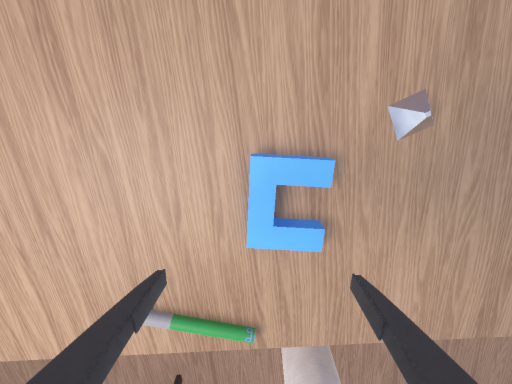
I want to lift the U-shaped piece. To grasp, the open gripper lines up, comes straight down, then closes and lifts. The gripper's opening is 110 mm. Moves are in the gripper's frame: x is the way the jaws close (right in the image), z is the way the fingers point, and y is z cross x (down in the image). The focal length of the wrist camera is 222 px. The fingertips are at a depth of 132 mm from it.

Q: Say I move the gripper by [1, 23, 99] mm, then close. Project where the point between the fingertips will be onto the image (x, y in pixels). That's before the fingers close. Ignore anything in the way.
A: [259, 235]

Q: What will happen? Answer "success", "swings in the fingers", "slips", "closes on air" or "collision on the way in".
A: collision on the way in

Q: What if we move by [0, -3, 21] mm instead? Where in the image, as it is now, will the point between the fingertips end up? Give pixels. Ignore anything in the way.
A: [258, 254]

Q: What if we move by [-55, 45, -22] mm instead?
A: [158, 370]

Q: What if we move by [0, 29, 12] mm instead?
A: [257, 303]
